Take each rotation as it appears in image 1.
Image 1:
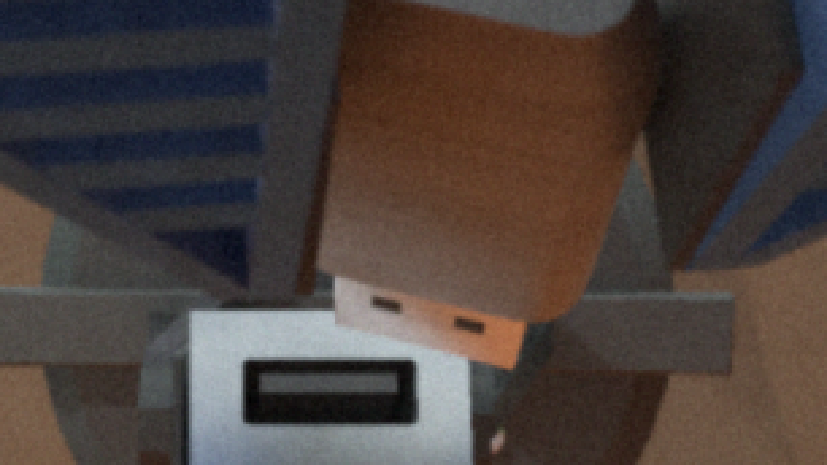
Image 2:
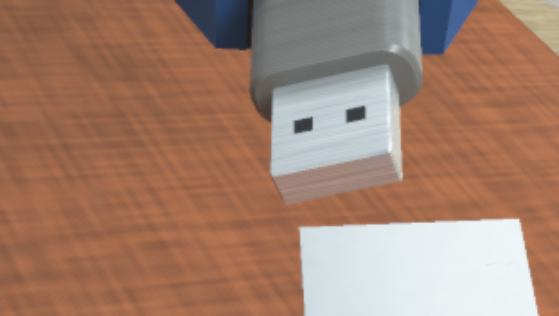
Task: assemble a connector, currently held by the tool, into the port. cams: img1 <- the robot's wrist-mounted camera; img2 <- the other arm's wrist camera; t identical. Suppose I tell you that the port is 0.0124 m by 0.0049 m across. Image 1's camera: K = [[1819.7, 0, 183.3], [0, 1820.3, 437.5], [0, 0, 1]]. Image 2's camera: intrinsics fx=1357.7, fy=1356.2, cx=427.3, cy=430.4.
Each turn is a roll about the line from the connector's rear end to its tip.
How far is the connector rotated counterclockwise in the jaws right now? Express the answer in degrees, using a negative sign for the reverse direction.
-21
